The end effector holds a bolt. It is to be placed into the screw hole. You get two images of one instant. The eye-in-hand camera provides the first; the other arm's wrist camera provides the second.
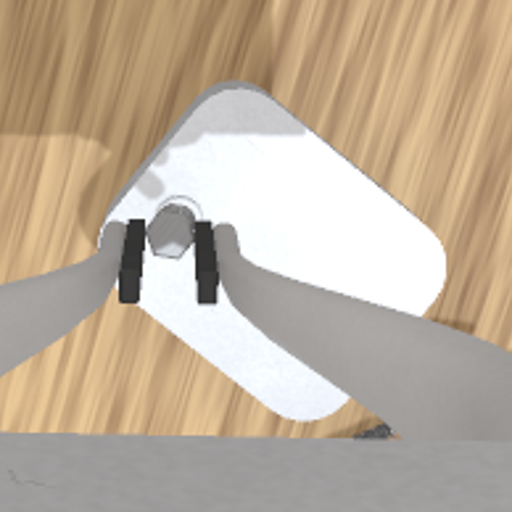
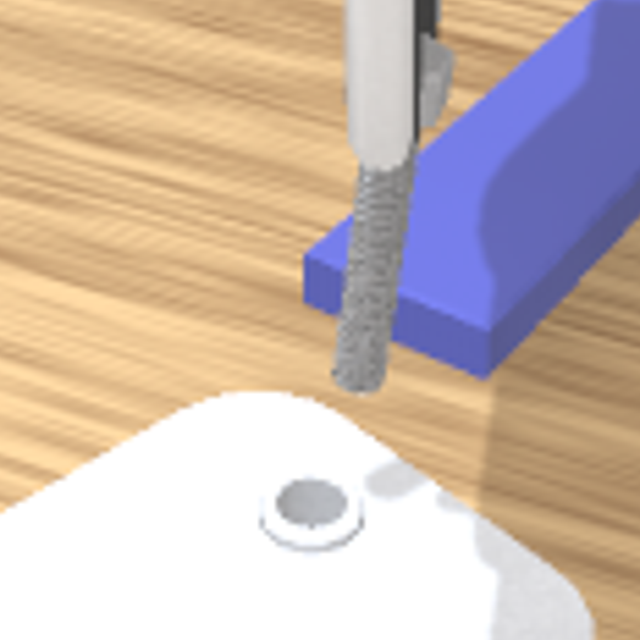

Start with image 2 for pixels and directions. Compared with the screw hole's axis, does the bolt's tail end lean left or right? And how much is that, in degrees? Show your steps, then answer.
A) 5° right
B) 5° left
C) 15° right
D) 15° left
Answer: Leading end at (358, 378)
10 mm back along its center line: (373, 271)
If it were straight, that would be at (361, 270)
The difference has a component of 11.3 px right
At about 14.24 px/mm, that's 11.3 / 14.24 = 0.8 mm
Its tail end leans asin(0.8 / 10) = 5° that way, so its leading end points left
Answer: A

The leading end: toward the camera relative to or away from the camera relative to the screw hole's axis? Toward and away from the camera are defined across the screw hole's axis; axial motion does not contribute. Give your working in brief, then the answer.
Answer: Leading end at (358, 378), screw hole at (311, 502)
Gap along the axis ≈ 12.0 mm
Pushed straight in, it lands at (354, 497)
Its miss has a component of 6.5 px away from the camera
Scale that way ≈ 8.99 px/mm
Offset = 6.5 / 8.99 = 0.7 mm
Answer: Away

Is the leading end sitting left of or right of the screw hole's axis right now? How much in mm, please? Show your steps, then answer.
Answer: Leading end at (358, 378), screw hole at (311, 502)
Gap along the axis ≈ 12.0 mm
Pushed straight in, it lands at (354, 497)
Its miss has a component of 42.7 px right
Scale that way ≈ 12.99 px/mm
Offset = 42.7 / 12.99 = 3.3 mm
Answer: Right, 3.3 mm
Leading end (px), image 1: (172, 215)
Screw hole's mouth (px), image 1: (179, 220)
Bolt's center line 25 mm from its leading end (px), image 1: (170, 233)
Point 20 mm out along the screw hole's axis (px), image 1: (179, 244)
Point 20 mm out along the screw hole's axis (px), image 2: (314, 297)
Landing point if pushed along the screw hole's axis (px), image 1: (172, 202)
